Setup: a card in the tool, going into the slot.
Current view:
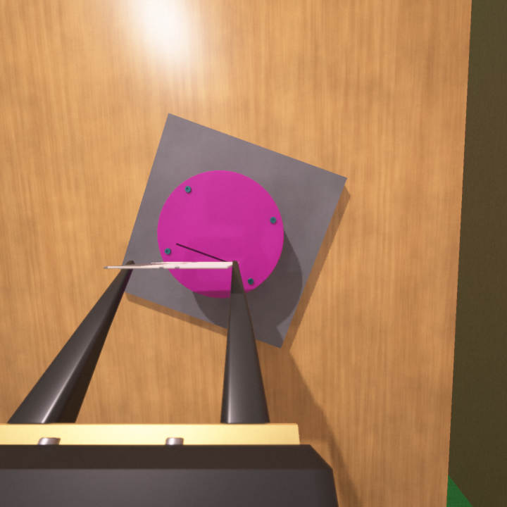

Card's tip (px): (205, 262)
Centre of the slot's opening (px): (205, 254)
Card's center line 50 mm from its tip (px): (188, 264)
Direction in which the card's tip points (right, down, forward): [0.00, 0.01, 1.00]
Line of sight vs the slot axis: 14 degrees
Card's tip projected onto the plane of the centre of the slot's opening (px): (211, 259)
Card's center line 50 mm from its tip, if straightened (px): (185, 273)
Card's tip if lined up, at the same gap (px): (198, 257)

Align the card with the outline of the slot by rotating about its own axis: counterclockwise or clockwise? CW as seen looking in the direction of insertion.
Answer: Clockwise

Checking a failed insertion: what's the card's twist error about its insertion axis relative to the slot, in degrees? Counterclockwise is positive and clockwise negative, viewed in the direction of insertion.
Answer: 20°

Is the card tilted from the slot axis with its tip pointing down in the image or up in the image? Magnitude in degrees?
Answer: Down, 6 degrees

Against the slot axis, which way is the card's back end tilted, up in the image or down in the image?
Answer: Up

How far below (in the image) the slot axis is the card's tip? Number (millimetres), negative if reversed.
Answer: +4.1

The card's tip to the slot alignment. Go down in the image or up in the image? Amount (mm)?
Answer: Up, 4.1 mm

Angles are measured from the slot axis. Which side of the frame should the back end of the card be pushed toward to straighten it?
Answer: Left

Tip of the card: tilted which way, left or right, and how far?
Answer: 2° to the left
